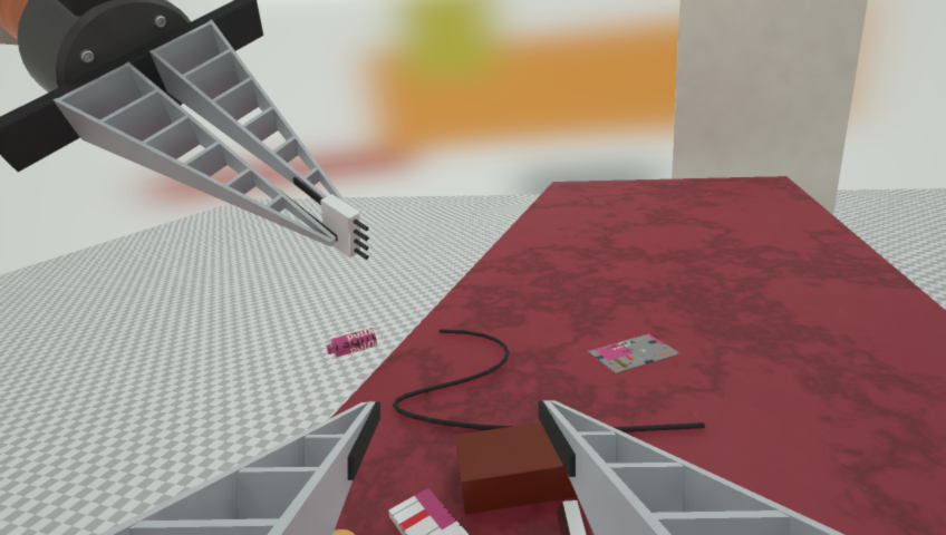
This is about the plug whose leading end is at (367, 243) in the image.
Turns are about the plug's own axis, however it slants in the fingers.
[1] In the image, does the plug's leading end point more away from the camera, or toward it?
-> Toward
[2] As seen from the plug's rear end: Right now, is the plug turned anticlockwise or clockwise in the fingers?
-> Anticlockwise
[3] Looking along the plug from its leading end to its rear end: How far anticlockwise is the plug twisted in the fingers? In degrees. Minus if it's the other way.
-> -15
